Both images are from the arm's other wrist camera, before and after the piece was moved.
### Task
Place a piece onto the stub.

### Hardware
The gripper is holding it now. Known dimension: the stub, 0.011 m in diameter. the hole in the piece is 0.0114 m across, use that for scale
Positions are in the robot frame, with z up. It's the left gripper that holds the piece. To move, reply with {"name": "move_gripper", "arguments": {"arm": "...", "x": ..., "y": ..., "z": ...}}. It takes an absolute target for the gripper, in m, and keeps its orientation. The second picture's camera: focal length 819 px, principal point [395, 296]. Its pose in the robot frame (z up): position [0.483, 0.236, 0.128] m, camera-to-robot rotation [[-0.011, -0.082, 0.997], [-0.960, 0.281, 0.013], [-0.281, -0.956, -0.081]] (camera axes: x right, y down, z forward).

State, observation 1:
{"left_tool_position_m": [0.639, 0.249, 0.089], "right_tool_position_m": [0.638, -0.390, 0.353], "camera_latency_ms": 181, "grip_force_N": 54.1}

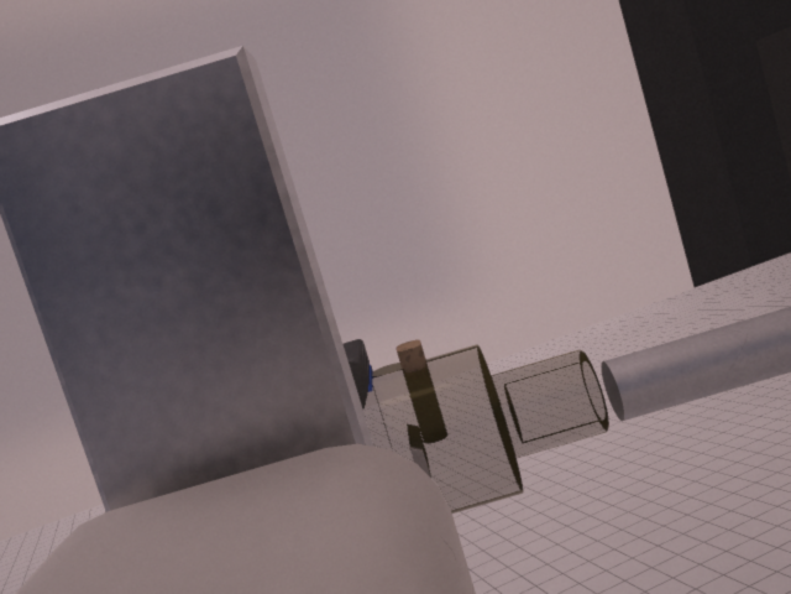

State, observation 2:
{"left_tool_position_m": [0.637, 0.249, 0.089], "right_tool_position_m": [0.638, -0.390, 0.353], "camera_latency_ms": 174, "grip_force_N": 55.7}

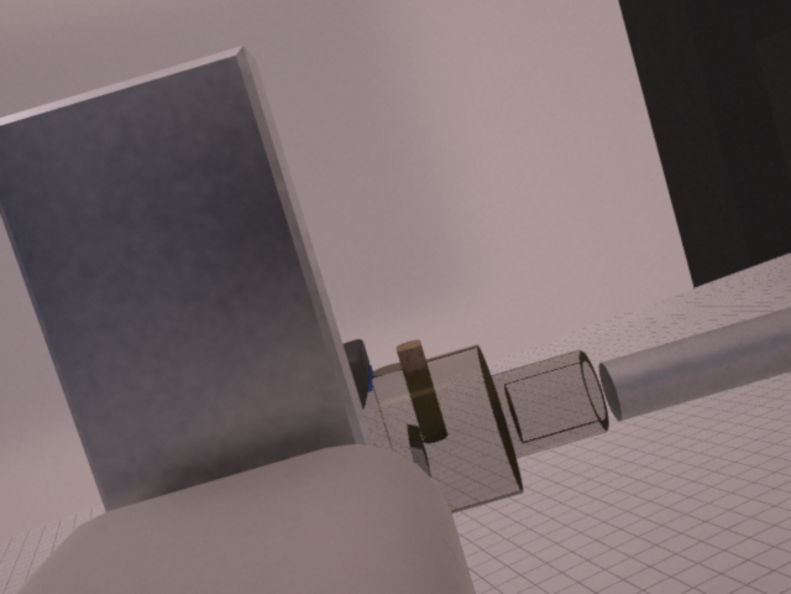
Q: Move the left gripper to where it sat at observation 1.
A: {"name": "move_gripper", "arguments": {"arm": "left", "x": 0.639, "y": 0.249, "z": 0.089}}
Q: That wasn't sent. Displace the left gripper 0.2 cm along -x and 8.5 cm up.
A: {"name": "move_gripper", "arguments": {"arm": "left", "x": 0.635, "y": 0.249, "z": 0.174}}
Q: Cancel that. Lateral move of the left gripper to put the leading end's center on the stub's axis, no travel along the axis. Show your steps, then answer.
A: Now at [0.637, 0.249, 0.089]
Move by [-0.004, 0.000, 0.000]
x: 0.637 - 0.004 = 0.633
y: 0.249 + 0.000 = 0.249
z: 0.089 + 0.000 = 0.089
So: {"name": "move_gripper", "arguments": {"arm": "left", "x": 0.633, "y": 0.249, "z": 0.089}}
